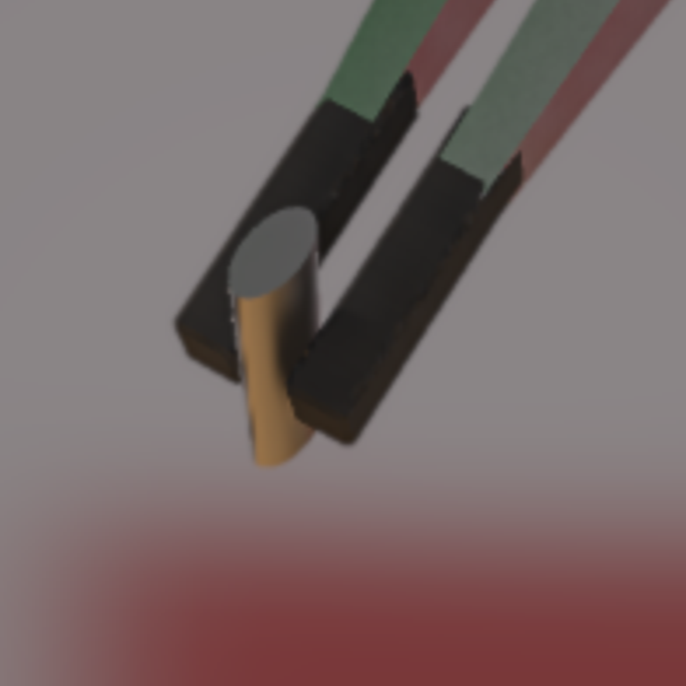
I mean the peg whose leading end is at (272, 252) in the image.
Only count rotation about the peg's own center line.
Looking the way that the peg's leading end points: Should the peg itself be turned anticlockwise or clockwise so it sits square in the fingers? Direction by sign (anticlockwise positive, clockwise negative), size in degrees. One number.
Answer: -5.4
